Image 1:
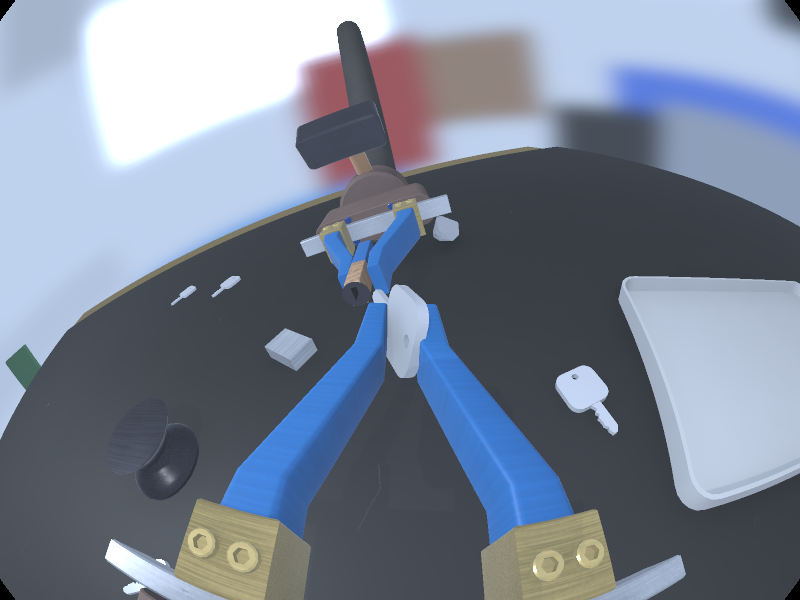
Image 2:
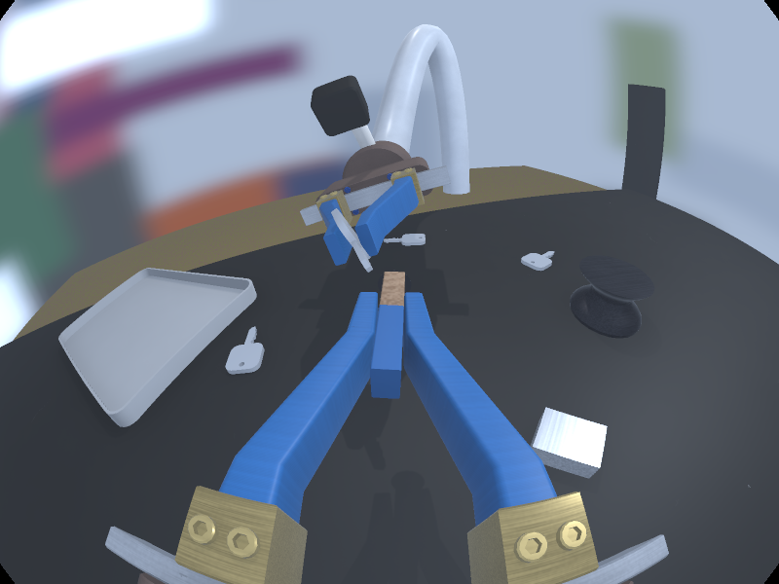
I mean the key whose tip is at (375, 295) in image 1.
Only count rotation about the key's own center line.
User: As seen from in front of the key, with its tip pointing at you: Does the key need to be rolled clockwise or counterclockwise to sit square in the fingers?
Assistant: clockwise
